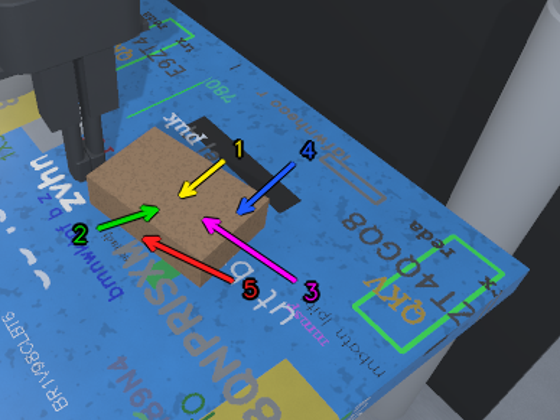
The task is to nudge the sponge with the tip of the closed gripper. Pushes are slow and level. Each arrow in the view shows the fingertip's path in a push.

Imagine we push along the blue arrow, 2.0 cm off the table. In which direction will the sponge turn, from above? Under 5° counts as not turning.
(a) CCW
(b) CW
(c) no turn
b
